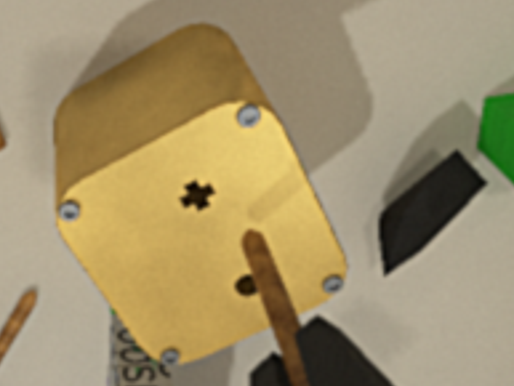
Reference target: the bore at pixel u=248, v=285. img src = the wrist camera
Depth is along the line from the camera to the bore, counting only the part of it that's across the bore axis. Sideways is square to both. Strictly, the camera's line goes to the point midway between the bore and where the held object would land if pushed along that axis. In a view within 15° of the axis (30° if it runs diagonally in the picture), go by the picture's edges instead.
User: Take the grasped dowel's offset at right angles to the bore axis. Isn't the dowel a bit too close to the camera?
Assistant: Yes
